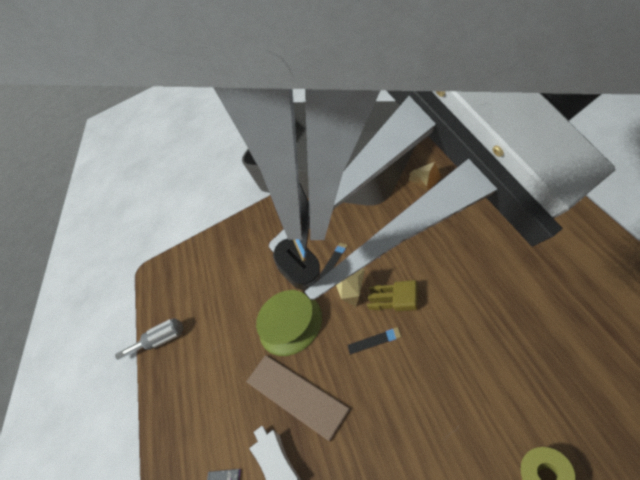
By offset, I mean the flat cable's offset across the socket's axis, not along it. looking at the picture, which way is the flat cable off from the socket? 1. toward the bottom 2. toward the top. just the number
2
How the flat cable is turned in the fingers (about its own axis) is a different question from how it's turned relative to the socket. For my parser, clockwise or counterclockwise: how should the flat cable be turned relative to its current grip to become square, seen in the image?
clockwise
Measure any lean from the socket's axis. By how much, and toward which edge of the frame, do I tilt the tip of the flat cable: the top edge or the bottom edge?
9° toward the top edge
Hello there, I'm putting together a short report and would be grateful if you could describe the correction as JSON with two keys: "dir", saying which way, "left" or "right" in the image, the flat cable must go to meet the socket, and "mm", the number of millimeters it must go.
{"dir": "left", "mm": 1.3}
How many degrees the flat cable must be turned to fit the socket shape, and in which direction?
21° counterclockwise
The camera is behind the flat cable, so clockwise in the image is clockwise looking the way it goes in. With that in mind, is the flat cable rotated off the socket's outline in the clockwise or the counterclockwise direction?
It's rotated off in the clockwise direction.
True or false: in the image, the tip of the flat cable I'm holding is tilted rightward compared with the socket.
False
